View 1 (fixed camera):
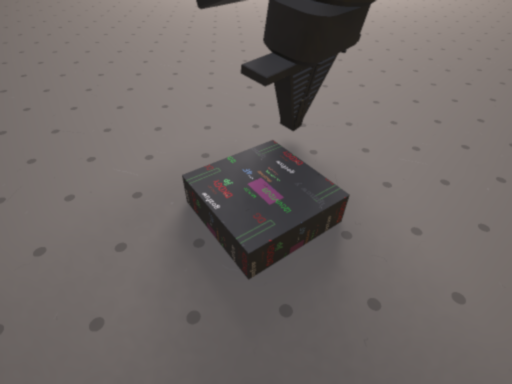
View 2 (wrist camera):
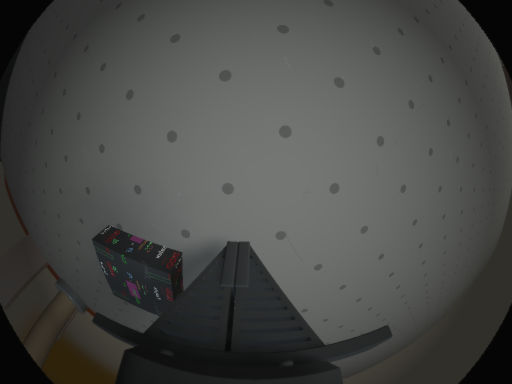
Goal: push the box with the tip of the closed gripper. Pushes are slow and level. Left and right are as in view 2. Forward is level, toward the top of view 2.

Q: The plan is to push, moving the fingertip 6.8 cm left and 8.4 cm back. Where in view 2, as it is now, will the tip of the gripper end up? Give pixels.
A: (172, 312)

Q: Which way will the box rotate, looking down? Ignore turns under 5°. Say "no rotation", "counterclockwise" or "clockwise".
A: clockwise

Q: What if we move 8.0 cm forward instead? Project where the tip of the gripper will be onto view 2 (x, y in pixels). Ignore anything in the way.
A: (234, 92)

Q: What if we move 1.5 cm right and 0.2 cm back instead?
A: (266, 253)

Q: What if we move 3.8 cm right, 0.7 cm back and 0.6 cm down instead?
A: (303, 251)
